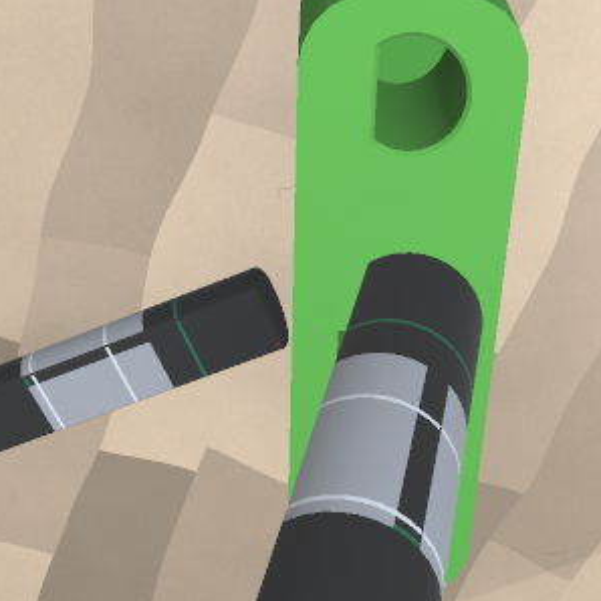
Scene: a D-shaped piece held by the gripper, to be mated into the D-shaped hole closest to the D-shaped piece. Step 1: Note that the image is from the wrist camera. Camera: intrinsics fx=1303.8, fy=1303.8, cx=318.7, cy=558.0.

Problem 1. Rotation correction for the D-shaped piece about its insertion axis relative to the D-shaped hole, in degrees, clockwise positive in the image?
+2.8

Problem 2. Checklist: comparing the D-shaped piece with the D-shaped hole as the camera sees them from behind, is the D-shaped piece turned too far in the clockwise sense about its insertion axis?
No

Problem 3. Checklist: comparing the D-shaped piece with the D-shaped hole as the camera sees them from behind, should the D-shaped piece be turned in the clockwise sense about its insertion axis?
Yes

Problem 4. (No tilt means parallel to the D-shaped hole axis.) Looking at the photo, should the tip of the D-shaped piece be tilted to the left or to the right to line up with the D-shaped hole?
To the left.

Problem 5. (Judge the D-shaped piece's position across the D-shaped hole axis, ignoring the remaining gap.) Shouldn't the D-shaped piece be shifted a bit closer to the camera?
Yes

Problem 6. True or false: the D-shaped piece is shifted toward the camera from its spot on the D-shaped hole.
False

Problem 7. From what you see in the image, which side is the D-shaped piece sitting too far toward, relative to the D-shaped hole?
The left

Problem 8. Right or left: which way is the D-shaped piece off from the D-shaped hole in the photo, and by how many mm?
Left, 4.3 mm

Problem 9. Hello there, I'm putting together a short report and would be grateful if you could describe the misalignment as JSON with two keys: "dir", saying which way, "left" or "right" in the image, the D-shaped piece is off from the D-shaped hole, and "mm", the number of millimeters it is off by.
{"dir": "left", "mm": 4.3}

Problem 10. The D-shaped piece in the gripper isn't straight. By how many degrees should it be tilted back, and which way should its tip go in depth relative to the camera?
1.9°, tip toward the camera
